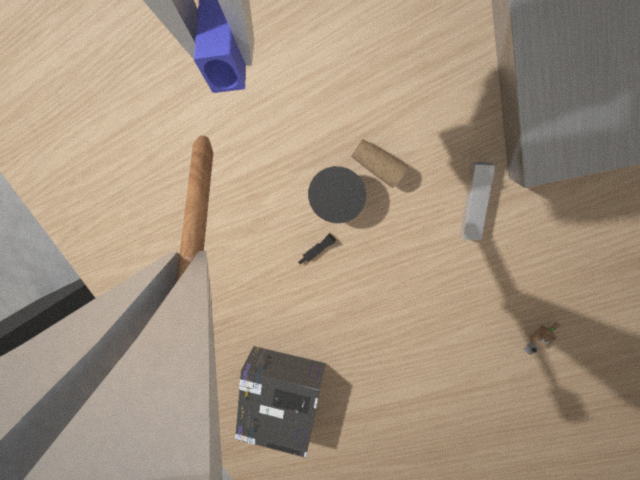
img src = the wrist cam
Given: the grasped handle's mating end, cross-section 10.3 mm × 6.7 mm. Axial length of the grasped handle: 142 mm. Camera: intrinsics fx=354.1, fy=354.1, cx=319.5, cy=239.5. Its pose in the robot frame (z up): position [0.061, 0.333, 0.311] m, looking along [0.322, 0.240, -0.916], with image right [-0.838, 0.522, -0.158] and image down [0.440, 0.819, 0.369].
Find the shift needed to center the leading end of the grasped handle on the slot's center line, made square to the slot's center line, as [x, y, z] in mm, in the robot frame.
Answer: [-12.8, -1.5, 7.4]

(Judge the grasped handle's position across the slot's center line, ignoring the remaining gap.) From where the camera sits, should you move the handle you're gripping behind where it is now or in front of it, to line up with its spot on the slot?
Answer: In front

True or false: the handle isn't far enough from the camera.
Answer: False

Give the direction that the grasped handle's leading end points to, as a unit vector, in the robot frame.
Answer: [-0.32, -0.71, -0.63]

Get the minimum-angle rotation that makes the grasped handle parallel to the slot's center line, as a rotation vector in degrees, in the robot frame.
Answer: [-1, -1, 2]

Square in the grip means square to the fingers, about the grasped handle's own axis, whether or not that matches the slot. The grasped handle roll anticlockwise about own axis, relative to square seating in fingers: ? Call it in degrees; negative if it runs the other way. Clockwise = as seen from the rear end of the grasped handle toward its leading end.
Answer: 0

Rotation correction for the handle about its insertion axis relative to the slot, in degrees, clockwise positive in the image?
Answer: -11

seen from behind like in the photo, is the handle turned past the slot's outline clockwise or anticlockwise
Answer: clockwise

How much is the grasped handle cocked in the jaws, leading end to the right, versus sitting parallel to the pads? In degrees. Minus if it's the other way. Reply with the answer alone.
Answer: 2

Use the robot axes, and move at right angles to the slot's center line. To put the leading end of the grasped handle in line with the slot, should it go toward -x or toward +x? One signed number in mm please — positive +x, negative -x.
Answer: -13

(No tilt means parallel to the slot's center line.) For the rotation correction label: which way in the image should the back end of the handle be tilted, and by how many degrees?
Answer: Right, 2°

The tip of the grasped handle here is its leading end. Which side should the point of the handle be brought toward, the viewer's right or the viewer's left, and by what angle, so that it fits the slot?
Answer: The viewer's left, 2°

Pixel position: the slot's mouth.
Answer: (221, 75)

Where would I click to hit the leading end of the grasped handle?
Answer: (204, 140)

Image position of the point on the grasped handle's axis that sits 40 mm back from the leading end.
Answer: (193, 238)

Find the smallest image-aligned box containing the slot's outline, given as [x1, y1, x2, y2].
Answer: [203, 59, 237, 88]

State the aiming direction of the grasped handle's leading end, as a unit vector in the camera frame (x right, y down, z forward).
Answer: [0.00, -0.95, 0.31]

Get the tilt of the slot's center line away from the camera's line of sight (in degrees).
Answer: 48 degrees

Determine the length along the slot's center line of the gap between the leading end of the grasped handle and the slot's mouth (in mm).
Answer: 20 mm

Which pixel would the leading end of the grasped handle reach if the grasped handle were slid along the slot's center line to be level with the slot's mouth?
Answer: (207, 98)
